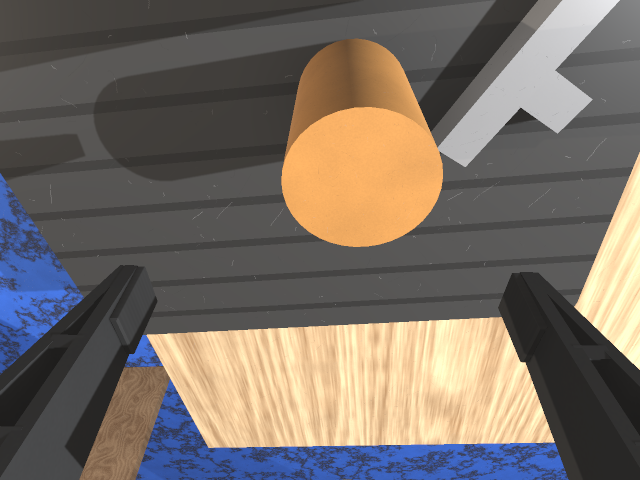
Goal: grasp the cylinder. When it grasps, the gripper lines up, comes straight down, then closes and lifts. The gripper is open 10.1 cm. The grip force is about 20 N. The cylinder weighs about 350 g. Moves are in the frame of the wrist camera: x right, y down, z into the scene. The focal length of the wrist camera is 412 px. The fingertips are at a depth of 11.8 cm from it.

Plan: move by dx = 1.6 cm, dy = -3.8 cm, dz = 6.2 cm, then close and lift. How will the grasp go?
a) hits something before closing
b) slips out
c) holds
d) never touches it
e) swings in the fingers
c

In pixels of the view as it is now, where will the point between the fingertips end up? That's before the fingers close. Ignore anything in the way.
(361, 184)

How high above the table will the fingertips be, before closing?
10.1 cm

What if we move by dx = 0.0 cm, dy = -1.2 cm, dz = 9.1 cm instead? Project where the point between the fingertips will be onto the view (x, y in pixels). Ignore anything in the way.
(323, 243)

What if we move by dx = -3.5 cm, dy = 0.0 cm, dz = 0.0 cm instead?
(203, 286)
